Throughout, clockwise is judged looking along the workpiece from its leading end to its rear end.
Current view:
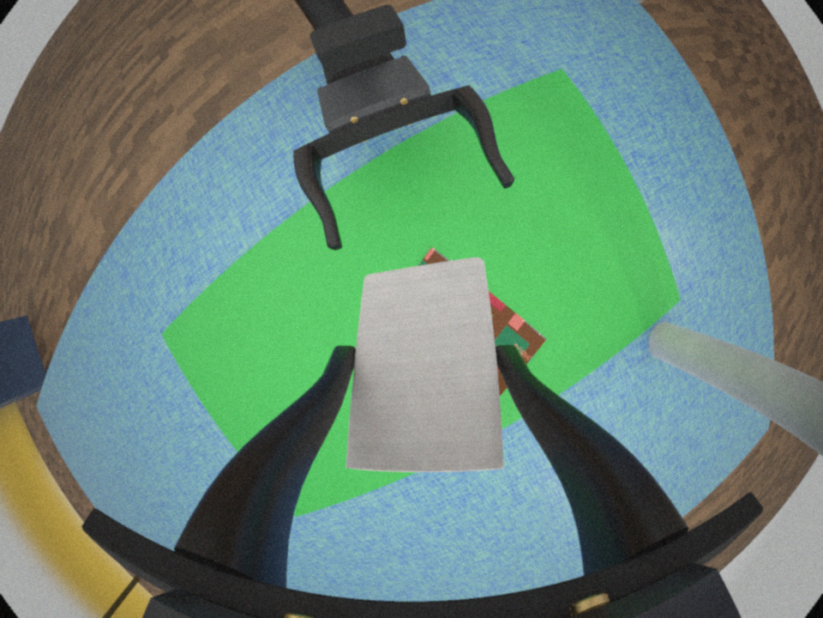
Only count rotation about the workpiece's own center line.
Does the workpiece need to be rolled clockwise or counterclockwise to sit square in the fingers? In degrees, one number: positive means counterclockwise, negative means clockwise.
+16
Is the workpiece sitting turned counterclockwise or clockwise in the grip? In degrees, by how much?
Clockwise, 16°
